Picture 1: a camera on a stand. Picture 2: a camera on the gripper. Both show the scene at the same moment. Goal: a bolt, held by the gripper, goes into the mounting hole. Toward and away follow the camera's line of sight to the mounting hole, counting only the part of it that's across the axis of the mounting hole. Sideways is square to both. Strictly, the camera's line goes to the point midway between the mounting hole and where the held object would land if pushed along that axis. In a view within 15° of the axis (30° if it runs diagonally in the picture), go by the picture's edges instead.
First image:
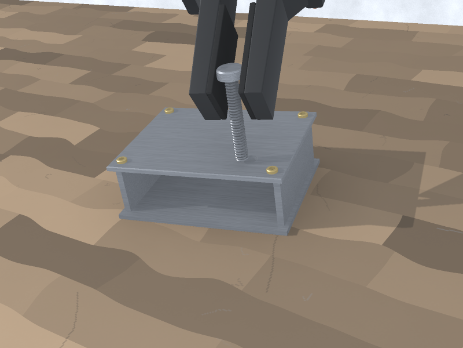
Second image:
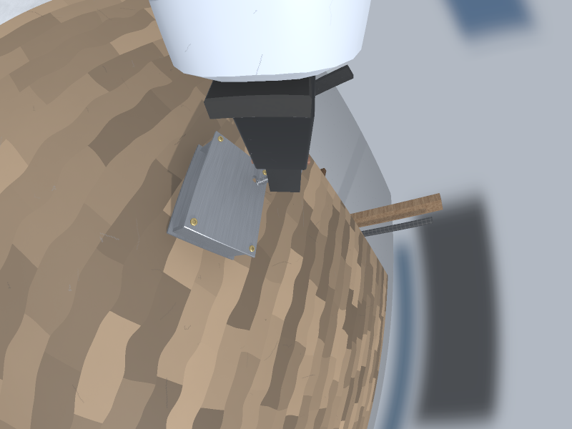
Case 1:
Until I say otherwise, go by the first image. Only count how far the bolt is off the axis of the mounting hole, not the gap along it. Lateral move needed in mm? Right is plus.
4 mm
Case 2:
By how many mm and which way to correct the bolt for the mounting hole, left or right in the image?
4 mm right
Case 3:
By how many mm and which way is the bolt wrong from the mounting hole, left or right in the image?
4 mm left
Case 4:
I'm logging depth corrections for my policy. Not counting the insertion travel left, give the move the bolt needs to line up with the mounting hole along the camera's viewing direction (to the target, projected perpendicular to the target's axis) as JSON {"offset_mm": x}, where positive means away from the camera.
{"offset_mm": 2}
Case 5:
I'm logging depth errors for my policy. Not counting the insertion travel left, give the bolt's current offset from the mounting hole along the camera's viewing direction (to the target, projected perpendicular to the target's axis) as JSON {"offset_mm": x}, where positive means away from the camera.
{"offset_mm": -2}
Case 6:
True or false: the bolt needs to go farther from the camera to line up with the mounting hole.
True
